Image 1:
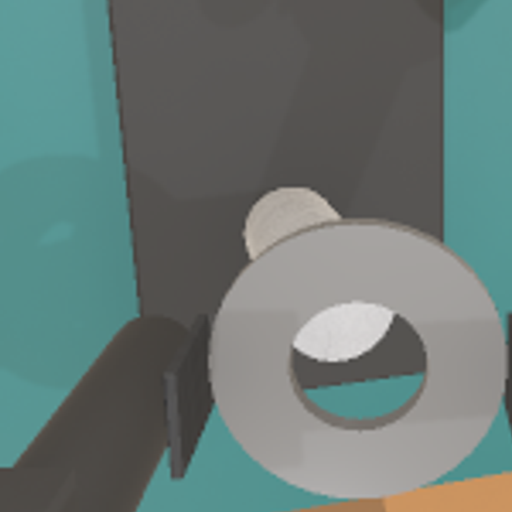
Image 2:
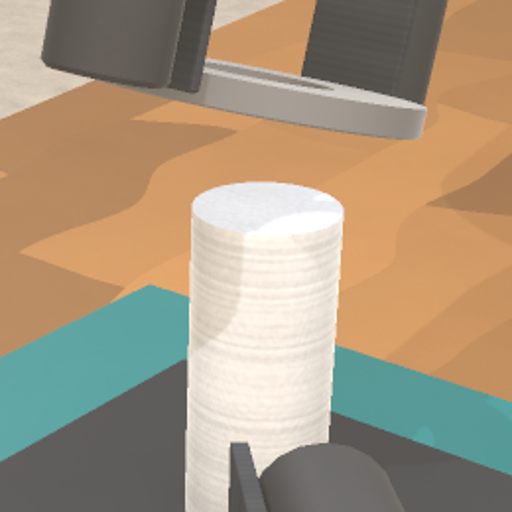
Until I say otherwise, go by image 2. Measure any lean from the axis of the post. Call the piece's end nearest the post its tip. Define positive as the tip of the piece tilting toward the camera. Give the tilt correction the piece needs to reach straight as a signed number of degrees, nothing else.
-13.1
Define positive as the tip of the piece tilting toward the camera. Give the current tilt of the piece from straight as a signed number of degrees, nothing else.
13.1
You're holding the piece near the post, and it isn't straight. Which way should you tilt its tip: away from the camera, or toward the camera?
away
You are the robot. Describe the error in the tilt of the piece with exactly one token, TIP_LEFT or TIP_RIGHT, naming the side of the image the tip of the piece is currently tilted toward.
TIP_LEFT
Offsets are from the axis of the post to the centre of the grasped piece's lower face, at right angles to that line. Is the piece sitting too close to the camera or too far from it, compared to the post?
Too far
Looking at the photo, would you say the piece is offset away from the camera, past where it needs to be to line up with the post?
Yes
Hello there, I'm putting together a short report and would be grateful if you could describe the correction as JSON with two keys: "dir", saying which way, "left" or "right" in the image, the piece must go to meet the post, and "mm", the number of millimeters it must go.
{"dir": "right", "mm": 3}
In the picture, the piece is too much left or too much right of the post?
Too much left
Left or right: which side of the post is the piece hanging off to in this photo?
left
